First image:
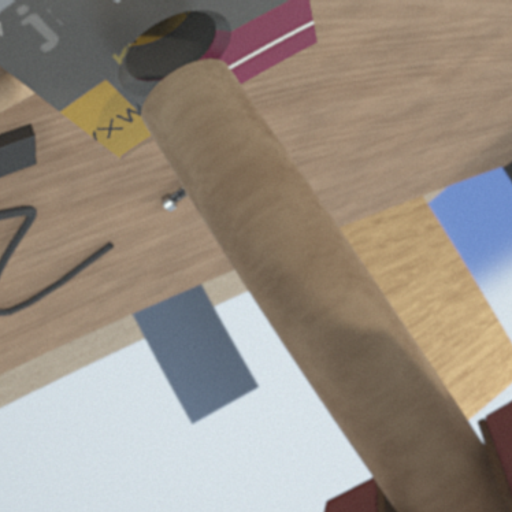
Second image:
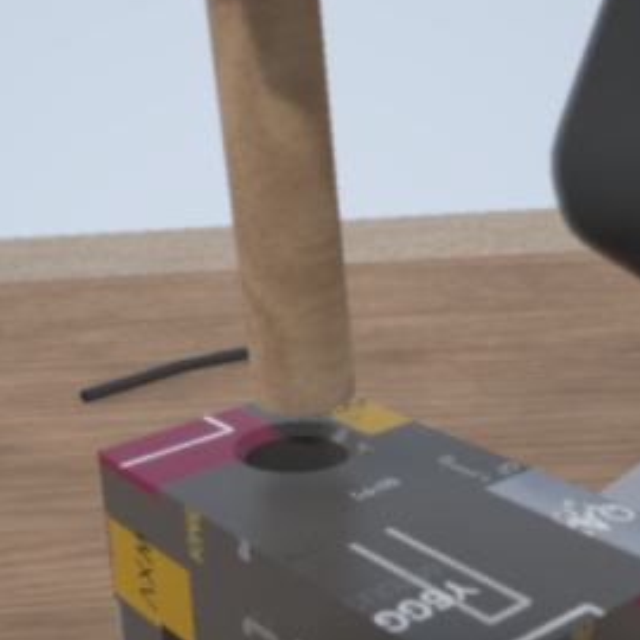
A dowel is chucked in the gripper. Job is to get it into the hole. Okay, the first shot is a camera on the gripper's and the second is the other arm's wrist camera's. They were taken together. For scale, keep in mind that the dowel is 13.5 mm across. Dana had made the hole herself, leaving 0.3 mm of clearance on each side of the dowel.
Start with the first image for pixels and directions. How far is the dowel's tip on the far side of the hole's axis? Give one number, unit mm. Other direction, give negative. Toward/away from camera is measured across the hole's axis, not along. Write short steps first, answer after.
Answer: The first image: leading end at (186, 94), hole at (175, 55)
The second image: leading end at (305, 395), hole at (296, 445)
Let g be the gap along the axis, d the offset away from the first image's camera, and s the offset to the right in the first image
s ≈ -1.4 mm
In the first image it looks 5.5 mm out along the axis: 0.82 g + 0.58 d + 0.01 s = 5.5
In the second image it looks 1.4 mm across the axis (right is positive): -0.55 d - 0.83 s = 1.4
Solving: g = 7.0 mm, d = -0.4 mm
Final answer: -0.4
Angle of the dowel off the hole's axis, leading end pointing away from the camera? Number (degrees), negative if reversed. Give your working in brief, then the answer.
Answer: If it were straight, the dowel would be seen about 59° from end-on
It's seen about 60° from end-on
Its rear end leans 60 - 59 = 1° farther from the camera, so its leading end points closer to the camera
Final answer: -1
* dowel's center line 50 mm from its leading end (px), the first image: (398, 415)
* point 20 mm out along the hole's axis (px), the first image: (238, 165)
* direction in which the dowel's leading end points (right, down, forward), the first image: [-0.56, -0.83, 0.02]
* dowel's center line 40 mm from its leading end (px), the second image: (272, 89)
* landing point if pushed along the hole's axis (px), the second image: (307, 444)
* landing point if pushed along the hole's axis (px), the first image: (166, 58)
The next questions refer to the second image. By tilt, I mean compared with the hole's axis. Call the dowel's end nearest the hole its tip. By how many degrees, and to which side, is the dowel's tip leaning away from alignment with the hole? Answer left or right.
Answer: 3 degrees, right
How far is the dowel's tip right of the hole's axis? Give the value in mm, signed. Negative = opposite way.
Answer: 1.4
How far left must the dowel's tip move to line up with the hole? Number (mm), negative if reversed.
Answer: 1.4
